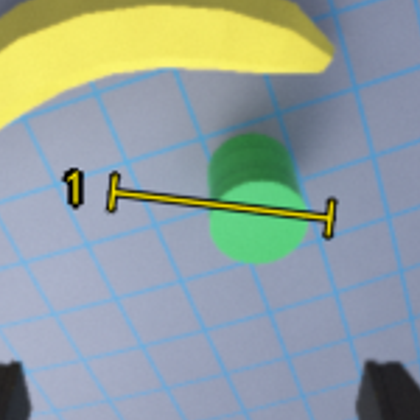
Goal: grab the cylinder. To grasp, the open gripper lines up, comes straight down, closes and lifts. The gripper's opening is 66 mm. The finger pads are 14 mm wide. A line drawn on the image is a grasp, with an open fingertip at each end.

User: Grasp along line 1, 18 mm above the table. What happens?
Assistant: It's held firmly, and lifts cleanly.
